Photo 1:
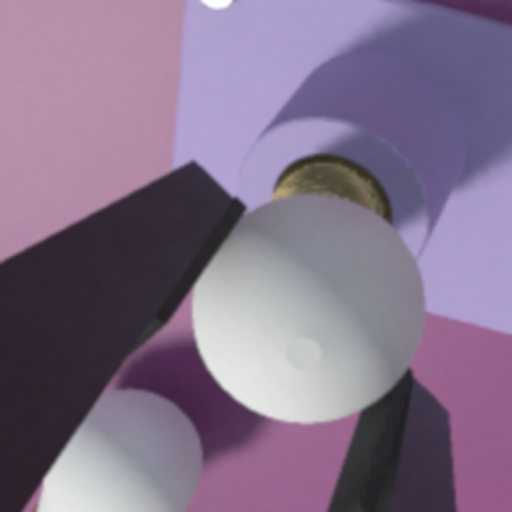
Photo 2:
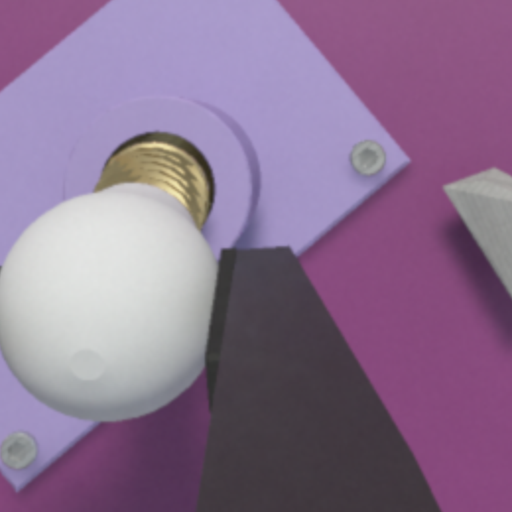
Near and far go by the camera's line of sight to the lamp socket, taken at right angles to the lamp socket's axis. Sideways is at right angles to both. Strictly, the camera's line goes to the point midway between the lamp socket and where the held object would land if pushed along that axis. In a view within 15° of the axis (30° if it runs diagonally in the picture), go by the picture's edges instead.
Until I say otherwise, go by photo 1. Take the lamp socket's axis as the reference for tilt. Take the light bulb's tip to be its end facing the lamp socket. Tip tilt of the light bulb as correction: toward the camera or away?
As correction, the tip should be tilted 18° toward the camera.

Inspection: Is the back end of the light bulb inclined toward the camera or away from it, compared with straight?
The back end is inclined 18° toward the camera.

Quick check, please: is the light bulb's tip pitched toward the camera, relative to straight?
No

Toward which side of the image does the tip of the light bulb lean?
Left

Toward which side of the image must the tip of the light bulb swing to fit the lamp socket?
Right
